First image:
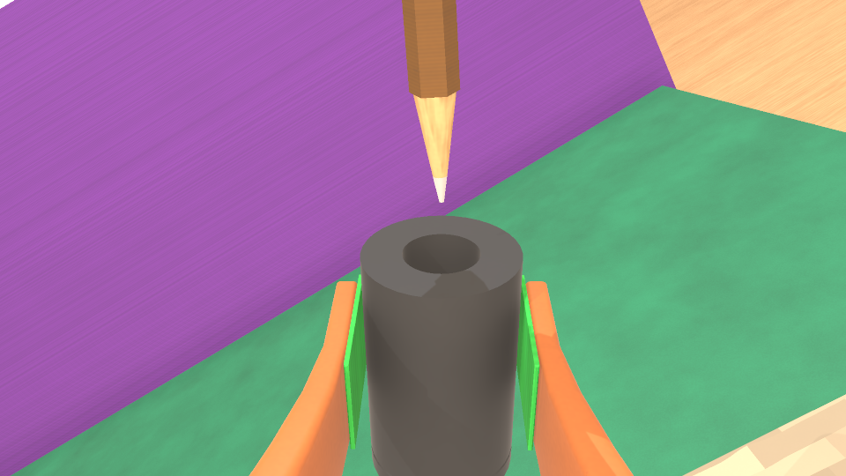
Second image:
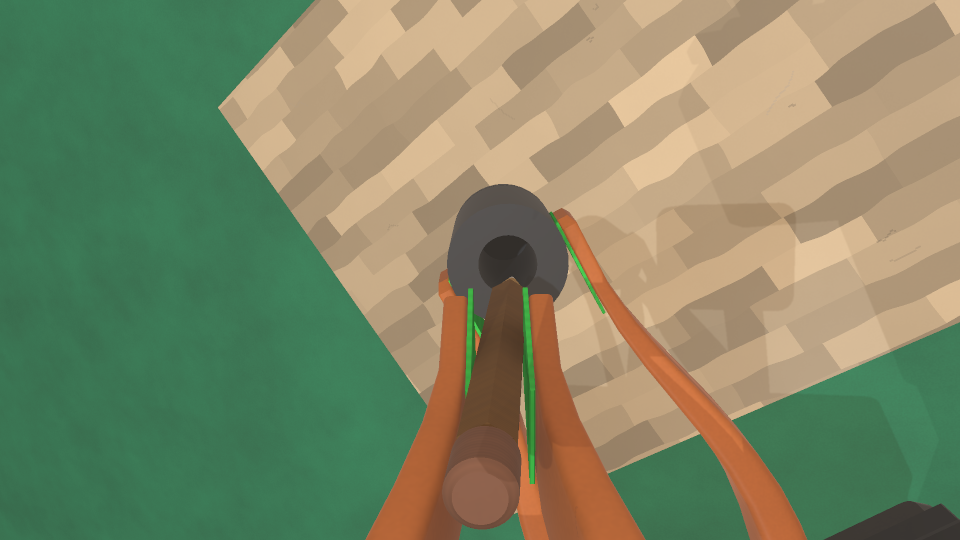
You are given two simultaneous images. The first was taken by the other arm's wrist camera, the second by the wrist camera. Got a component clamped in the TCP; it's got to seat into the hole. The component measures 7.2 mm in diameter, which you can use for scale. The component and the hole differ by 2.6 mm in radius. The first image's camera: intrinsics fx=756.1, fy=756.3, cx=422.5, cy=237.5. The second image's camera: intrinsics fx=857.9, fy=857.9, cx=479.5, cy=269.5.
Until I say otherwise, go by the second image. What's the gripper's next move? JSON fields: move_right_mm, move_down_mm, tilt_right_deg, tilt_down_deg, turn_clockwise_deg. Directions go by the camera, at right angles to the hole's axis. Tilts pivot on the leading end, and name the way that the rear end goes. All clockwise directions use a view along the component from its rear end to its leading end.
{"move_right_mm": -0.6, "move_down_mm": -1.0, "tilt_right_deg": 4, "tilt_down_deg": 0, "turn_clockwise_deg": 0}
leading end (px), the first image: [441, 201]
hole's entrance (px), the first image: [441, 253]
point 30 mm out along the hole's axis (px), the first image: [441, 67]
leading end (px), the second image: [512, 278]
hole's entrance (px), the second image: [507, 264]
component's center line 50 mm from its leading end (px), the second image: [501, 351]
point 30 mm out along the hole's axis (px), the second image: [512, 296]
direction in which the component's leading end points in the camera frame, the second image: [0.07, -0.20, 0.98]
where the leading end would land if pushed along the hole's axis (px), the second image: [510, 269]
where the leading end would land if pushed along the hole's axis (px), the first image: [441, 256]
